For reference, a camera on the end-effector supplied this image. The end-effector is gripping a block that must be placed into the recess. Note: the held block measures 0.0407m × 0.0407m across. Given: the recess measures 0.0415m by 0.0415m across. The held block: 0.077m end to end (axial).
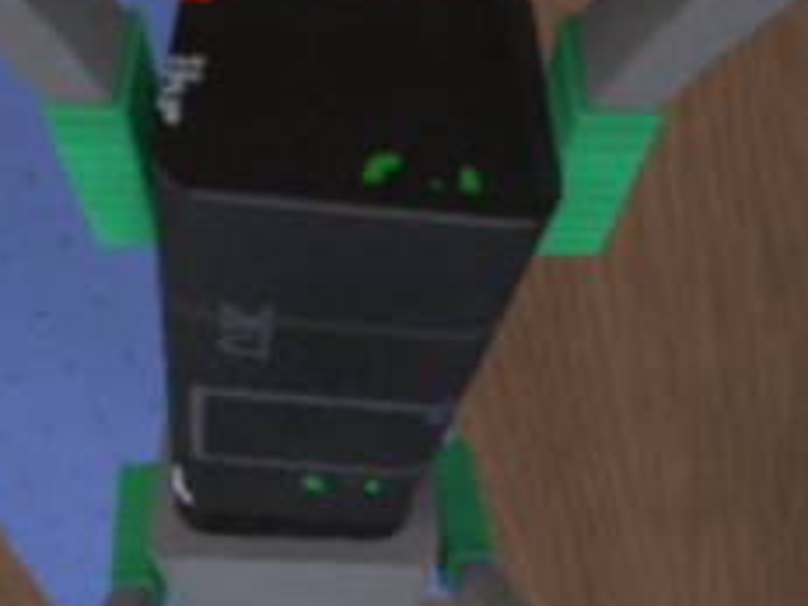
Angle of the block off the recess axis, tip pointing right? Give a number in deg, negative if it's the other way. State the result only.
-6
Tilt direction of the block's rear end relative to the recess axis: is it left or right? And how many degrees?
6 degrees right
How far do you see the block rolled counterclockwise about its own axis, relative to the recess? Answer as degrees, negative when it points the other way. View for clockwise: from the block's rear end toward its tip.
0
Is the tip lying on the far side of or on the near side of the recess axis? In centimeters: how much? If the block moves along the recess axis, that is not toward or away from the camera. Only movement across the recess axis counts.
0.00 cm
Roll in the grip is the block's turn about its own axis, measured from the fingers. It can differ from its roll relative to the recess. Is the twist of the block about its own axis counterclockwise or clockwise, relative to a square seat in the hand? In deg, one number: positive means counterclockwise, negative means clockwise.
0
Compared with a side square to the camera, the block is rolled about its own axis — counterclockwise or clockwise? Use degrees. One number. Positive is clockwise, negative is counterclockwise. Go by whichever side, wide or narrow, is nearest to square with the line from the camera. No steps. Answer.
-7
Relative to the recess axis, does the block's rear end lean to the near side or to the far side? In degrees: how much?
2 degrees to the near side
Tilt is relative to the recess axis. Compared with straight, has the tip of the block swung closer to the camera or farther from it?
farther
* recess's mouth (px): (297, 428)
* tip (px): (298, 406)
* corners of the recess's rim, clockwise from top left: (197, 331), (408, 336), (415, 542), (169, 534)
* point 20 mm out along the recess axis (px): (294, 370)
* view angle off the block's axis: 28 degrees
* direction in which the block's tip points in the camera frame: [-0.09, 0.58, 0.81]
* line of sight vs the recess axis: 28 degrees
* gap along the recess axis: 0.80 cm
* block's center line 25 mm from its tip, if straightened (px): (293, 325)
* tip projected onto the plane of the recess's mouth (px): (299, 427)
